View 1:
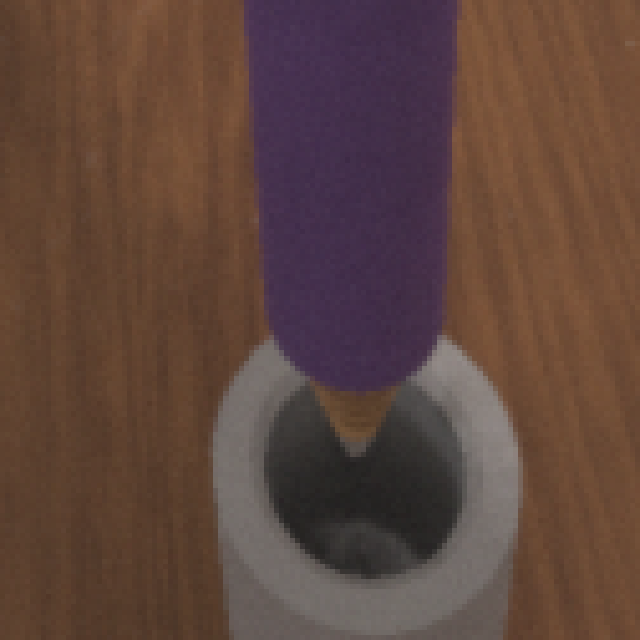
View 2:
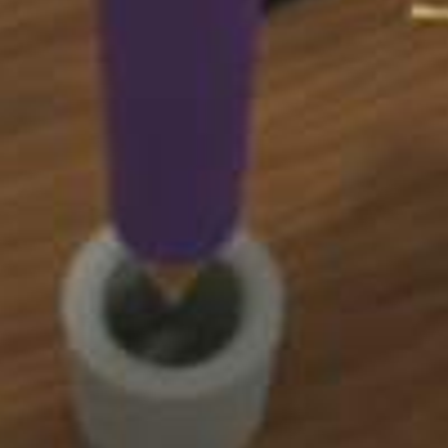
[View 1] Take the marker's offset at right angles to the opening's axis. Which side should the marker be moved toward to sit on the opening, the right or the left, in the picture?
right

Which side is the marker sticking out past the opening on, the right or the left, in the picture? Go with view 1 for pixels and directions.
left
